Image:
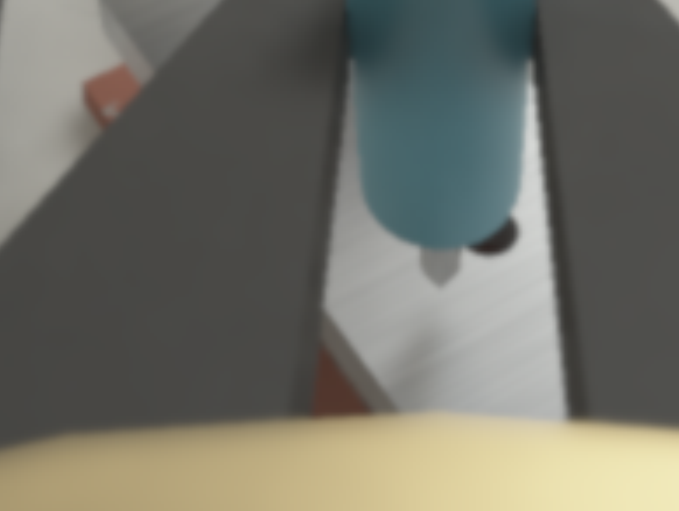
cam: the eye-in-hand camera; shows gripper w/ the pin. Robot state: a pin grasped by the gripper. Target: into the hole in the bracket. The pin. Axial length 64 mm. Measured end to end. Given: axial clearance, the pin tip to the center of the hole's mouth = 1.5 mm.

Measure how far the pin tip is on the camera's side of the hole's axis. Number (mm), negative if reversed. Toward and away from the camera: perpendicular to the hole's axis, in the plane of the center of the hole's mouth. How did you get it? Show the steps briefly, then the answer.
Tip at (440, 286), hole at (488, 231)
Gap along the axis ≈ 1.5 mm
Pushed straight in, it lands at (440, 297)
Its miss has a component of 67.2 px toward the camera
Scale that way ≈ 9.77 px/mm
Offset = 67.2 / 9.77 = 6.9 mm
Answer: 6.9
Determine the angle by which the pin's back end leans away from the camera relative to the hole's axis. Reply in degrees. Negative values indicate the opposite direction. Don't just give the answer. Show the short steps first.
If it were straight, the pin would be seen about 35° from end-on
It's seen about 23° from end-on
Its back end leans 35 - 23 = 12° toward the camera, so its tip points away from the camera
Answer: -12
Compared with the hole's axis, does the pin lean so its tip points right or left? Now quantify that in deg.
0°
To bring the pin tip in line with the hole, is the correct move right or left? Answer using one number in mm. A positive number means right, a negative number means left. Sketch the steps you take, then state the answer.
Tip at (440, 286), hole at (488, 231)
Gap along the axis ≈ 1.5 mm
Pushed straight in, it lands at (440, 297)
Its miss has a component of 46.6 px left
Scale that way ≈ 11.96 px/mm
Offset = 46.6 / 11.96 = 3.9 mm
Answer: 3.9
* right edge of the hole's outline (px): (519, 232)
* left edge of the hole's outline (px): (456, 230)
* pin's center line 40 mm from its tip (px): (441, 55)
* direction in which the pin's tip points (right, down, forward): [0.02, 0.48, 0.88]
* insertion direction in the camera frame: [0.01, 0.66, 0.75]
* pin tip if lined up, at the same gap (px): (488, 220)
